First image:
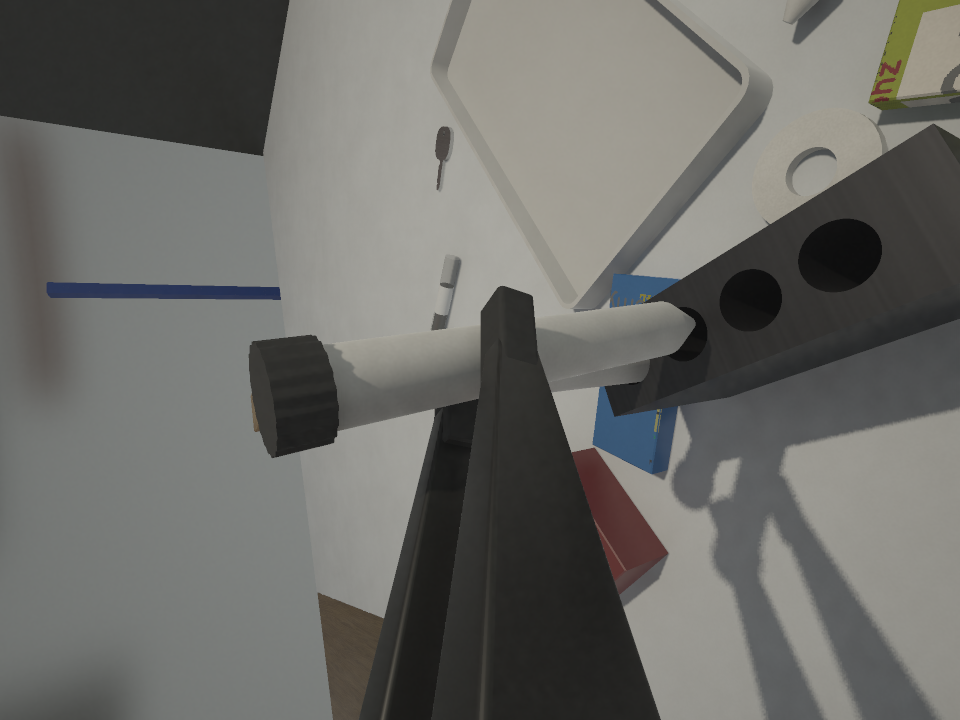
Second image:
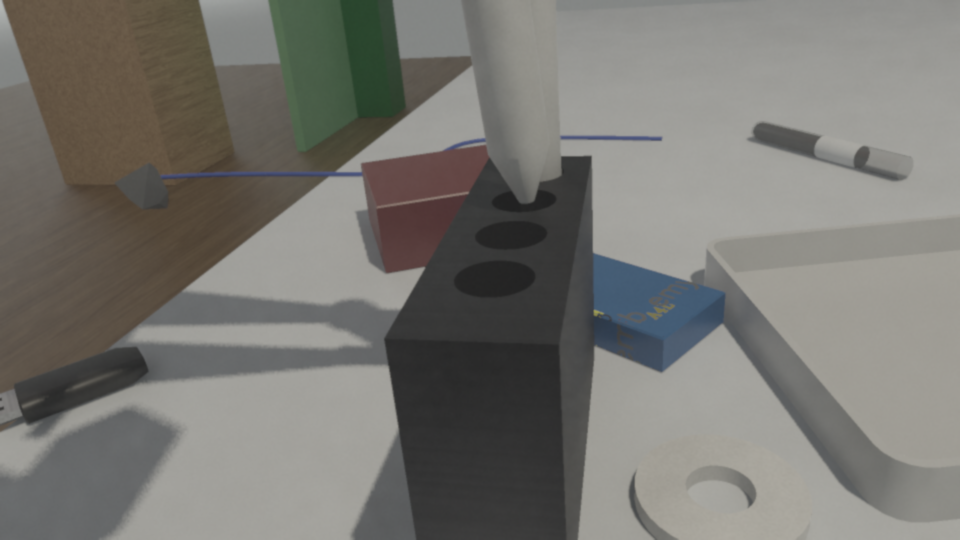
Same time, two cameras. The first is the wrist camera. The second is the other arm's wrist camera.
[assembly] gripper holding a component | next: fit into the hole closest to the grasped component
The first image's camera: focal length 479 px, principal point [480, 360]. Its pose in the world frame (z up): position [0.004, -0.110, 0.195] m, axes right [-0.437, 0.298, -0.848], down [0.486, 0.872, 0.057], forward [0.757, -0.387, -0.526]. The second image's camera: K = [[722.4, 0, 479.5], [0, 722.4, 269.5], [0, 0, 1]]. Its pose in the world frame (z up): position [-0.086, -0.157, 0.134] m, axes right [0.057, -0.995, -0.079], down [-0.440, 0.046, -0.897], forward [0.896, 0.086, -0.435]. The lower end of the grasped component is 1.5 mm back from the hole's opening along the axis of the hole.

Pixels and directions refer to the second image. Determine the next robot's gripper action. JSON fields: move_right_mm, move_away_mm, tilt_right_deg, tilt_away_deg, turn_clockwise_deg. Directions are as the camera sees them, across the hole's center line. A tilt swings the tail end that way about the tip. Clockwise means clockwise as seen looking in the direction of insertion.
{"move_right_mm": -0.7, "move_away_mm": 4.6, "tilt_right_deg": 6, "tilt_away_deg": -1, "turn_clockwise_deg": 0}
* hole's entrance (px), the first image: [682, 334]
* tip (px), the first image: [689, 323]
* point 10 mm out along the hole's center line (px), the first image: [659, 335]
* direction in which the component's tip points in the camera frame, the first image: [0.82, -0.15, 0.55]
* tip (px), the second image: [526, 200]
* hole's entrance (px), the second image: [524, 200]
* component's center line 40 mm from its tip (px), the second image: [499, 27]
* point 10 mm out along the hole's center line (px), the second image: [521, 160]
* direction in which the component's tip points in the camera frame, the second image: [0.17, 0.89, 0.42]
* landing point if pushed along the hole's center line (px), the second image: [527, 206]
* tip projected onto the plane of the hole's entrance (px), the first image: [692, 323]
